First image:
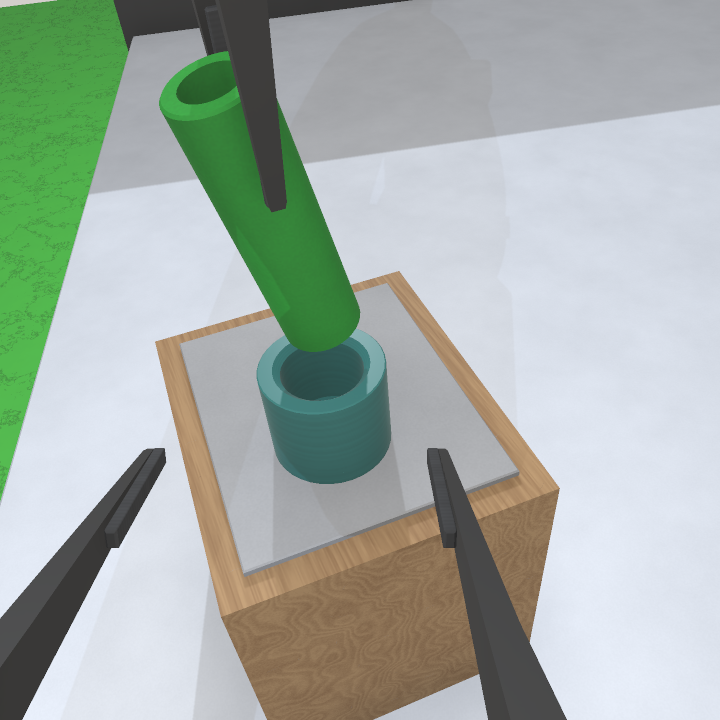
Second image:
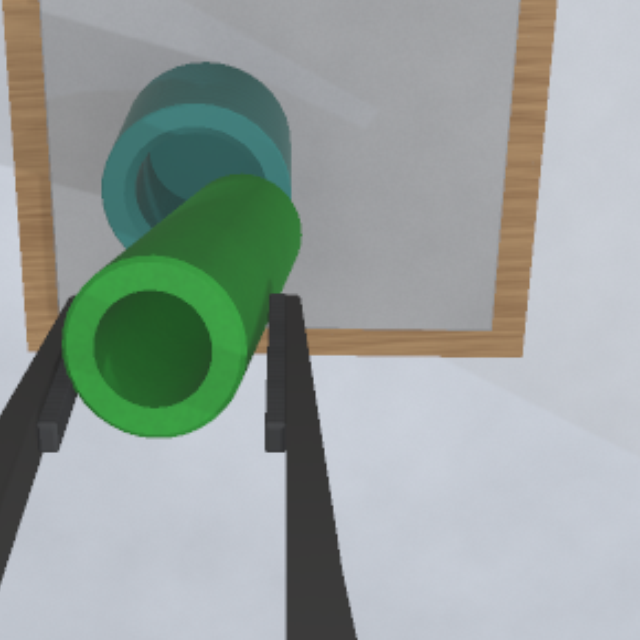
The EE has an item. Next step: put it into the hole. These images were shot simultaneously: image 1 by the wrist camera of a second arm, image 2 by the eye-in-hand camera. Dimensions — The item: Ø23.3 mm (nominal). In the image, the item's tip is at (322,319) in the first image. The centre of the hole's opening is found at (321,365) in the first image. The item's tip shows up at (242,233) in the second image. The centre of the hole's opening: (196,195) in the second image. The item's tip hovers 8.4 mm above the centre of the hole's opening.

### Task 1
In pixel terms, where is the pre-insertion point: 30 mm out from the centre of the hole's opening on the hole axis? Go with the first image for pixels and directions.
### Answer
(307,282)

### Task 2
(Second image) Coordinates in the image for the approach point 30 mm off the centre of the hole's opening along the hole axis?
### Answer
(182,258)

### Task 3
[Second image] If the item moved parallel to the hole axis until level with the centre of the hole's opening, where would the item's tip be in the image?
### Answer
(243,216)

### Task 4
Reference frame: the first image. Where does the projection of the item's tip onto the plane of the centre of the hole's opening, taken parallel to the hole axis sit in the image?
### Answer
(325,341)

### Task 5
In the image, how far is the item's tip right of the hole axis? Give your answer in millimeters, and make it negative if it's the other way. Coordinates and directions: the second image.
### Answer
10

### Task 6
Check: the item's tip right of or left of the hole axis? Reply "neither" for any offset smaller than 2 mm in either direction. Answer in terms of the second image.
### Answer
Right

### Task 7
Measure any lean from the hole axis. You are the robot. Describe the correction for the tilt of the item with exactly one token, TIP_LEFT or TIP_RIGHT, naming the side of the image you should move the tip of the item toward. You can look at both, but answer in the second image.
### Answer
TIP_LEFT

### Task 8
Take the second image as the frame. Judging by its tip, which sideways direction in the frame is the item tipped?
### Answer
Right

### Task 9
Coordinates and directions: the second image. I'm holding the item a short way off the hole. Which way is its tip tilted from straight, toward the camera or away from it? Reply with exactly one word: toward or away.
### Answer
away

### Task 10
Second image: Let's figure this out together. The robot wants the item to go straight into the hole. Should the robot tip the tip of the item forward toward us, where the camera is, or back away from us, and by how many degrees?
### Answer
Forward toward us, 12 degrees.

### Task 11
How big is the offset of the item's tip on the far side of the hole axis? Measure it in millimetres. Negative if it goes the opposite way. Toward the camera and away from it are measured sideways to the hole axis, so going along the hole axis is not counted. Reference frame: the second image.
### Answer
3

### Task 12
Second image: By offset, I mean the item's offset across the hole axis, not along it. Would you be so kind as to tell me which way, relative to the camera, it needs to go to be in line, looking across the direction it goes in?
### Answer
Toward the camera
